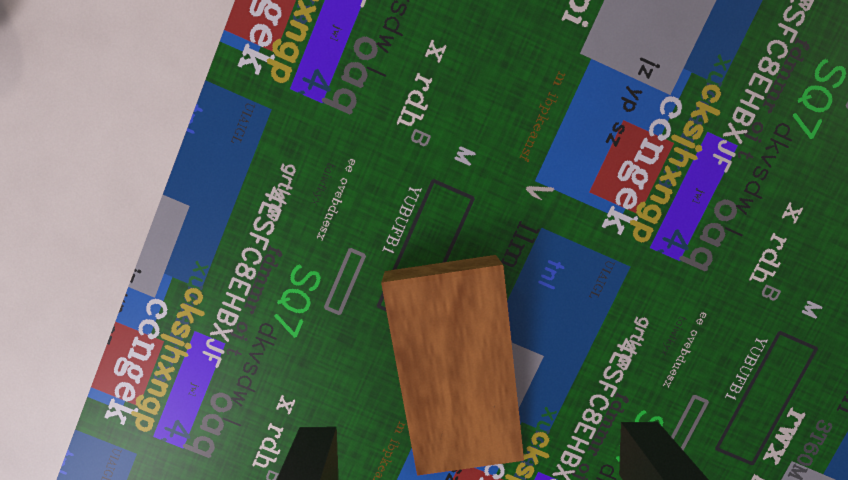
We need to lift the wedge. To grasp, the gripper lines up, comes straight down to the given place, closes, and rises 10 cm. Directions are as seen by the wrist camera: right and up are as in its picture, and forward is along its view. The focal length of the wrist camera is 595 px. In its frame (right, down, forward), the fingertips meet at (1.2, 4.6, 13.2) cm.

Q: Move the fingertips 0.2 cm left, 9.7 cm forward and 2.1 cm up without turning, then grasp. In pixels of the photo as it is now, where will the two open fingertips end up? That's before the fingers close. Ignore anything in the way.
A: (370, 306) and (531, 304)

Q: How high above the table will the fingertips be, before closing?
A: 1.1 cm

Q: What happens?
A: It's held firmly, and lifts cleanly.

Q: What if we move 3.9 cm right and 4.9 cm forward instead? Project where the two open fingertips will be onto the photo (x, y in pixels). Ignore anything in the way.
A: (491, 391) and (694, 388)

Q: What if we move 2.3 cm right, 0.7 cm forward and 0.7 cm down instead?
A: (441, 470) and (706, 465)

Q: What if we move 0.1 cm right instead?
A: (341, 448) and (620, 444)
